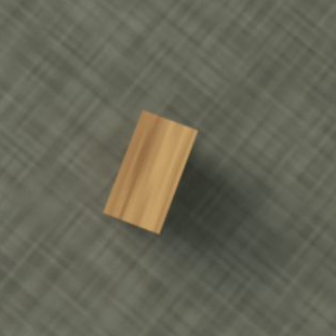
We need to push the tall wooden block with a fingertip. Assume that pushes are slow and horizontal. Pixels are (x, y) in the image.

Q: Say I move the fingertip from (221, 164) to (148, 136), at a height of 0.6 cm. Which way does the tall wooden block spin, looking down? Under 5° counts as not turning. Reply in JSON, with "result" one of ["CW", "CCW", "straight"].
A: {"result": "CCW"}
